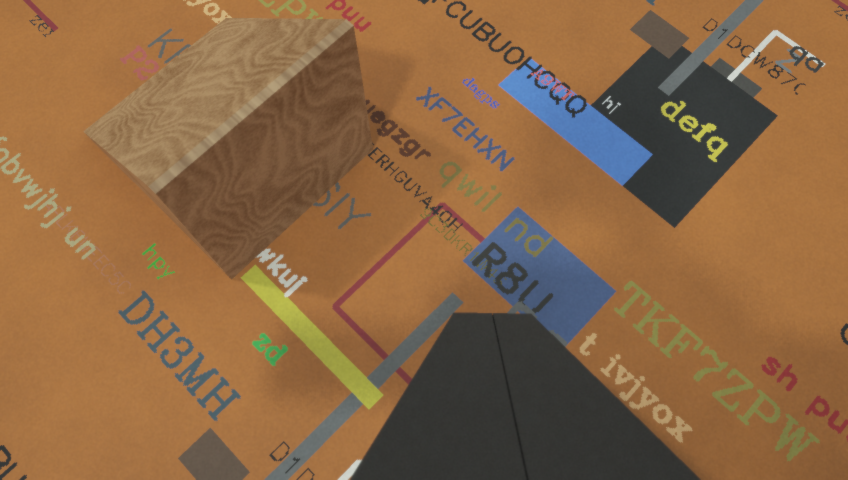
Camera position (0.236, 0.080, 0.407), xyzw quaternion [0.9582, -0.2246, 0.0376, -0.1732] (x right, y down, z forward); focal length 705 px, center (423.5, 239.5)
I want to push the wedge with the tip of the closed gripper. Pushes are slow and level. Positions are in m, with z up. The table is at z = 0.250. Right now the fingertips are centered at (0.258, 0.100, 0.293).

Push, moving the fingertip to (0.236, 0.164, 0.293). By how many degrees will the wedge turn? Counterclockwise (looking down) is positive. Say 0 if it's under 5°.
0

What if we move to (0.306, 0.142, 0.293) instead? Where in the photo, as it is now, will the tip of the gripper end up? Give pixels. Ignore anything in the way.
(609, 31)

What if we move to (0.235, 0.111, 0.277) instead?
(349, 346)
